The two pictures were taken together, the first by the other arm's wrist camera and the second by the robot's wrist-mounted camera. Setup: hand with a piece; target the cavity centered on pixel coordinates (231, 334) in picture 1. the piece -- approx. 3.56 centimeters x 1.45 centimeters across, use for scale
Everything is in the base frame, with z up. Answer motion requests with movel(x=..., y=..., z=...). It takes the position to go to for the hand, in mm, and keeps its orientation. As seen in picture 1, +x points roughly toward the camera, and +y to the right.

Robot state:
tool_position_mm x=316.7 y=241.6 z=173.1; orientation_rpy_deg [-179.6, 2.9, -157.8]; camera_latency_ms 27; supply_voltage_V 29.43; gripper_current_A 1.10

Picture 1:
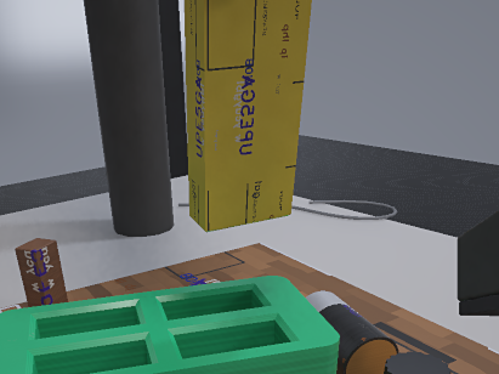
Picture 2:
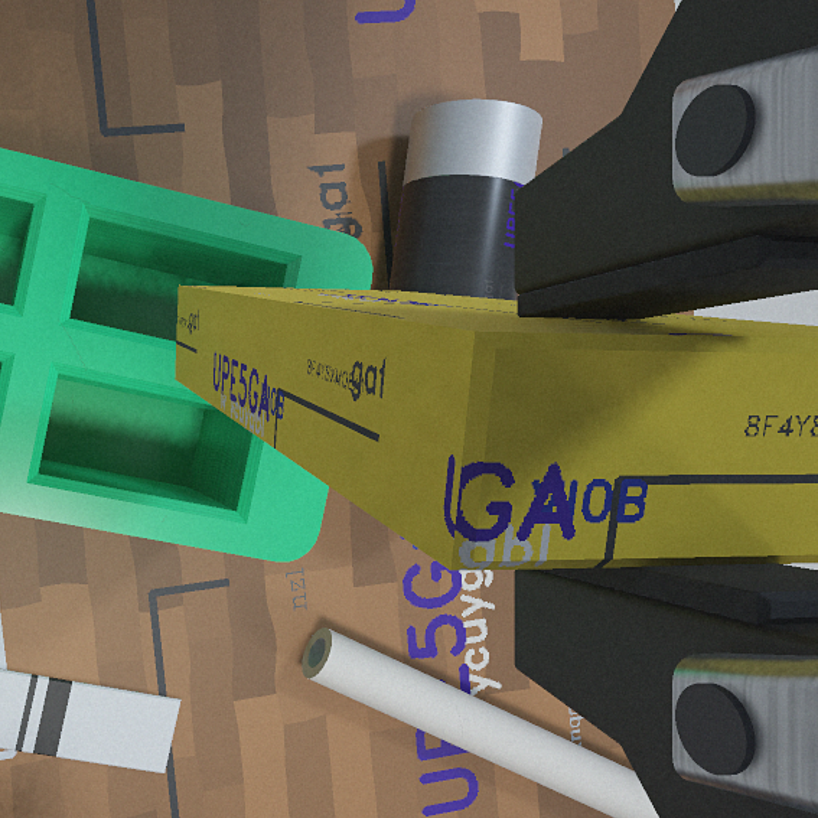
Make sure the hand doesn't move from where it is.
movel(x=316.7, y=241.6, z=173.1)
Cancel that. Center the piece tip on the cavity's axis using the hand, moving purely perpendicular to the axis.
movel(x=340.6, y=235.7, z=173.1)
